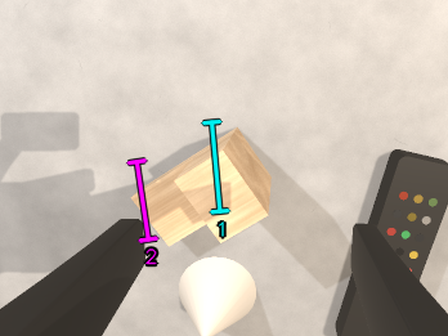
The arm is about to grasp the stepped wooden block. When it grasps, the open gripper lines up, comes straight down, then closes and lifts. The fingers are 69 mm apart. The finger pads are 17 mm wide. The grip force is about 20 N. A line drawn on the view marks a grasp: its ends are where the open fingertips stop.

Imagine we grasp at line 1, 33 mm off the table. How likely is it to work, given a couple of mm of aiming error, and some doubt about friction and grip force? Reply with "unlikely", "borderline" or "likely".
unlikely
